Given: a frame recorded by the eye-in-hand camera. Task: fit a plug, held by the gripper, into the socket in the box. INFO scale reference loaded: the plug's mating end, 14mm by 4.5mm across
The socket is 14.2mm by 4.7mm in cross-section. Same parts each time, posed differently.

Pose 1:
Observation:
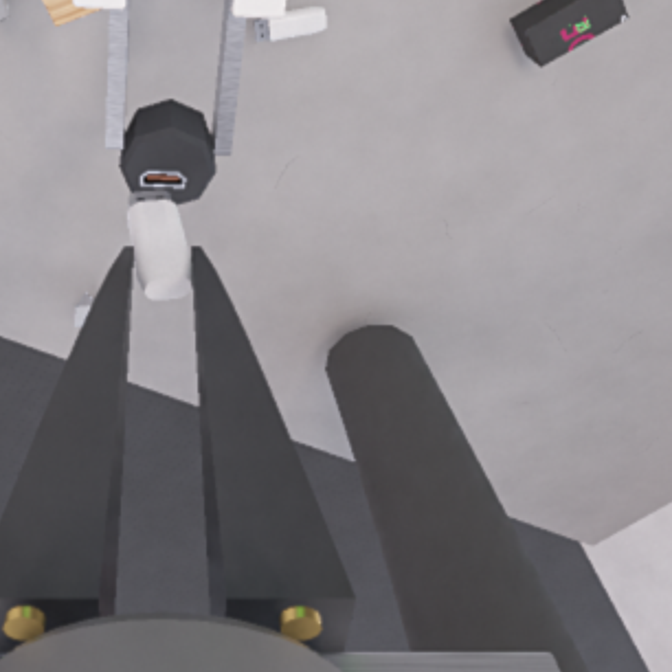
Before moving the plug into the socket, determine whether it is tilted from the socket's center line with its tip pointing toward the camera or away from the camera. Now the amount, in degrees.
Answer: toward, 1.3°
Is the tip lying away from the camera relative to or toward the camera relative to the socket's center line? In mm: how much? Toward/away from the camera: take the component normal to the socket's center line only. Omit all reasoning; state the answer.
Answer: toward, 1.3 mm
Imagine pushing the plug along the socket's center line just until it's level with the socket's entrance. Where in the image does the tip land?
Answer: [149, 175]
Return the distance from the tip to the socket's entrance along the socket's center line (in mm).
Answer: 12.0 mm

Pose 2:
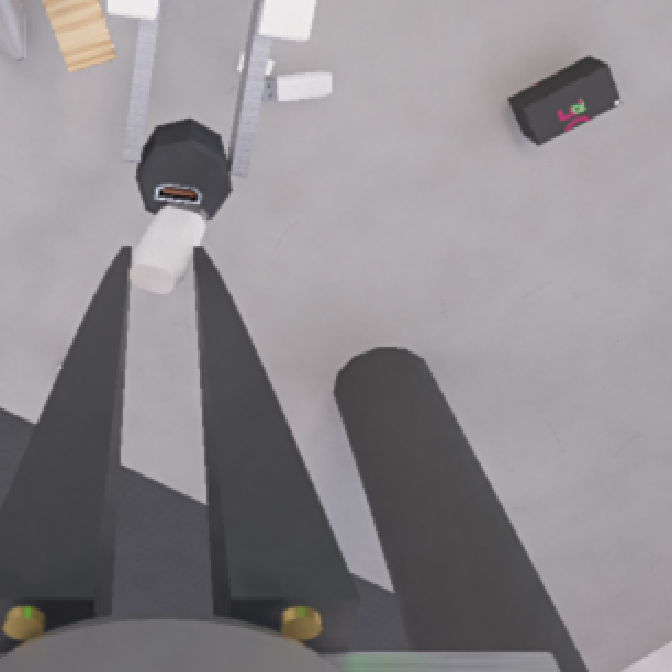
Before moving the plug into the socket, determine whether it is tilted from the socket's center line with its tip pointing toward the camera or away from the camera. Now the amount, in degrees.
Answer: away, 2.0°
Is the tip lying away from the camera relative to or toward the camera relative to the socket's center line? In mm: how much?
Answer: away, 2.1 mm
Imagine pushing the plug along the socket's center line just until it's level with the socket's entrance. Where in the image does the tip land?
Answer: [186, 198]
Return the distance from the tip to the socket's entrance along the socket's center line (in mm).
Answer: 8.5 mm

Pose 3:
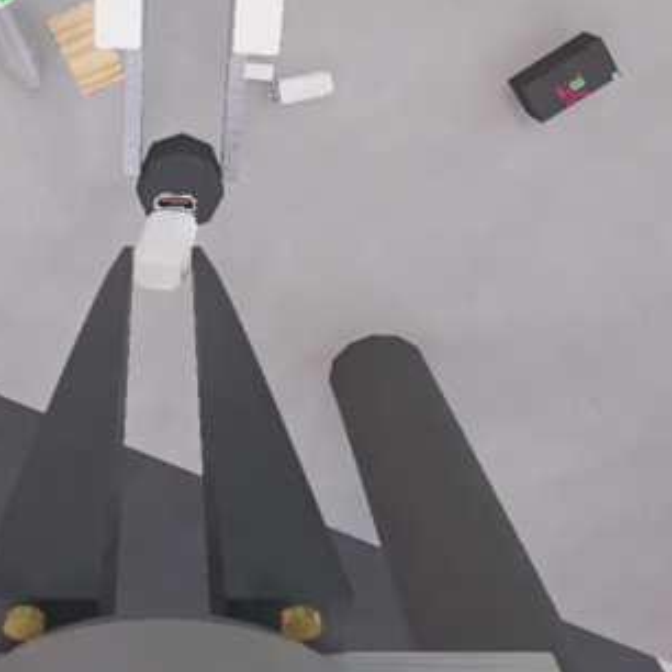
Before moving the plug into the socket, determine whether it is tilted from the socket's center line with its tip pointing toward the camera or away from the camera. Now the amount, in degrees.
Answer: away, 4.9°
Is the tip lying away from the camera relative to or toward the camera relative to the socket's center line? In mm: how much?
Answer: toward, 9.7 mm
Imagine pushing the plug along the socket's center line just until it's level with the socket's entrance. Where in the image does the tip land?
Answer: [176, 179]
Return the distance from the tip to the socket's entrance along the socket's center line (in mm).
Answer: 28.0 mm

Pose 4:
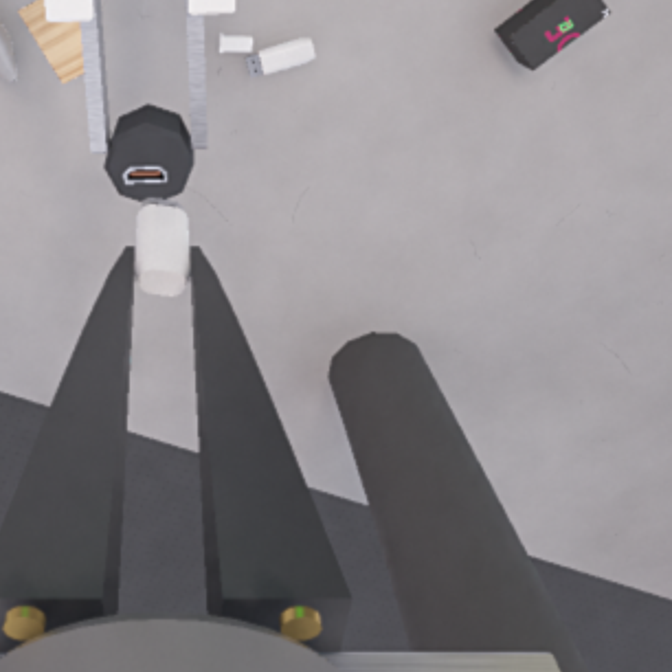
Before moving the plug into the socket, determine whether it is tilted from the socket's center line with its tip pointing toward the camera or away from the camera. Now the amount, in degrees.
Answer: toward, 1.7°
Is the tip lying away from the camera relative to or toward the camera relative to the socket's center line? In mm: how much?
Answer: toward, 1.6 mm
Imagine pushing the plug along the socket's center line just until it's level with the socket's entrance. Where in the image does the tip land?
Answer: [164, 172]
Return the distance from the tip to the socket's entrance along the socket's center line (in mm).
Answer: 25.6 mm

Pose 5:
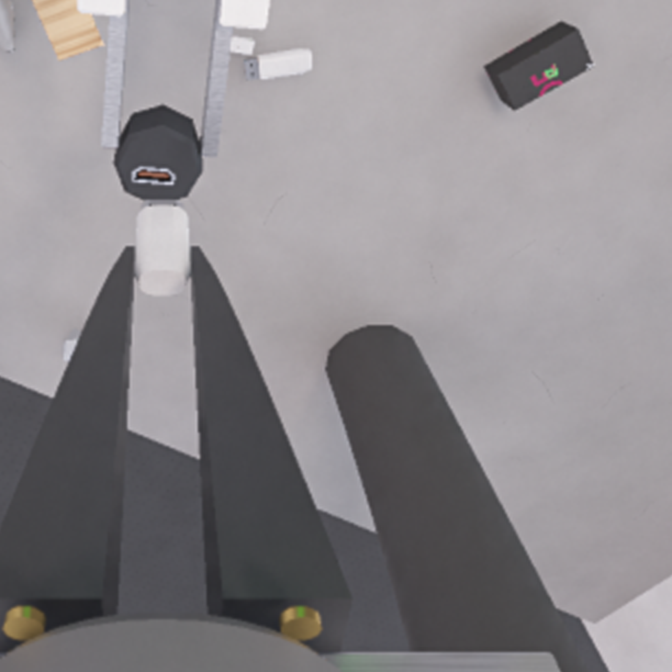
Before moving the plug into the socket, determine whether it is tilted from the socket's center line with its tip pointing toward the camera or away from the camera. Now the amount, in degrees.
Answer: away, 0.2°
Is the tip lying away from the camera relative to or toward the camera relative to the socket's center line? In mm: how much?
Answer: toward, 3.2 mm
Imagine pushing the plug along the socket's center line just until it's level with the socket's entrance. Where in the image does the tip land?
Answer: [163, 168]
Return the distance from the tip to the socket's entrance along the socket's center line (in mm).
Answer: 27.1 mm

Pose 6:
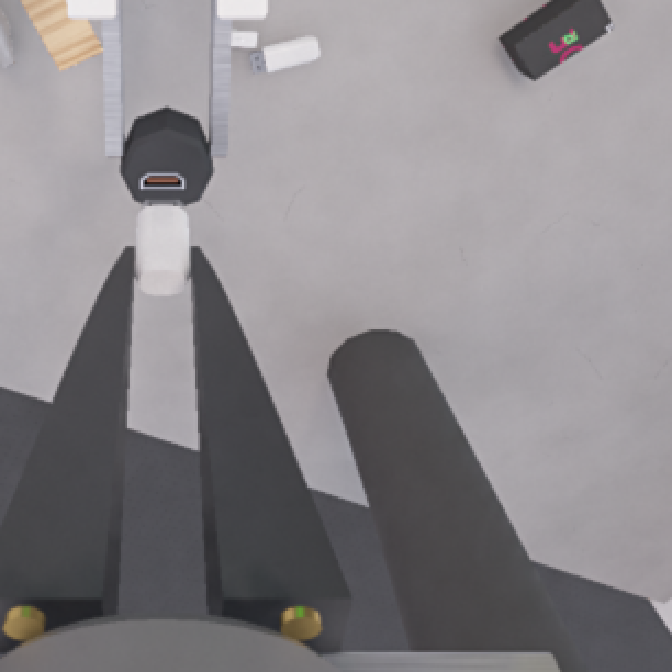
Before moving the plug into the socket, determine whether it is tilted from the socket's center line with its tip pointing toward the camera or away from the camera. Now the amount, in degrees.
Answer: 0.0°
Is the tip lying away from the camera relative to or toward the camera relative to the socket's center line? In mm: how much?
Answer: 0.0 mm
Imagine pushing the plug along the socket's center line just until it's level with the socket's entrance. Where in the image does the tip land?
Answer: [162, 181]
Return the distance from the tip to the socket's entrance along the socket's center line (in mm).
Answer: 16.7 mm

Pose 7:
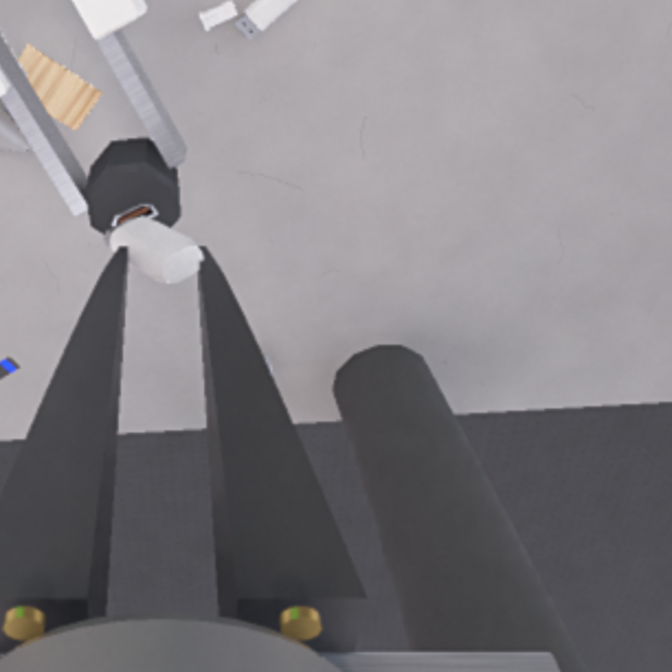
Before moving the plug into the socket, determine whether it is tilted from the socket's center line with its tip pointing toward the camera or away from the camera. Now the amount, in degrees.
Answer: away, 20.4°
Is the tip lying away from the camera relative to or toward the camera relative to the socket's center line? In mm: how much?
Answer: away, 2.4 mm
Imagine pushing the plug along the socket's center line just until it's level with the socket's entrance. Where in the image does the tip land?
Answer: [122, 221]
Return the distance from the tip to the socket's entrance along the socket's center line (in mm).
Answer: 5.0 mm

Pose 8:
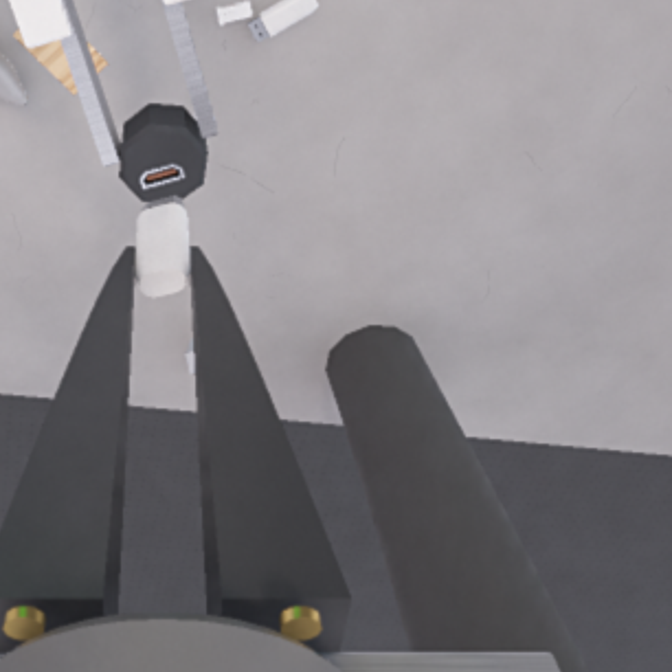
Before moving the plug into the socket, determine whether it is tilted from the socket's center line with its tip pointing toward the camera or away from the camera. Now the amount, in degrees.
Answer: away, 0.1°
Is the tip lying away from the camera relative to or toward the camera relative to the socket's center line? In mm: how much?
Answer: 0.0 mm
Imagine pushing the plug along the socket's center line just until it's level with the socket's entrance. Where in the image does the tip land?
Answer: [161, 175]
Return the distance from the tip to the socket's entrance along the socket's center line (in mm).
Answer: 20.9 mm
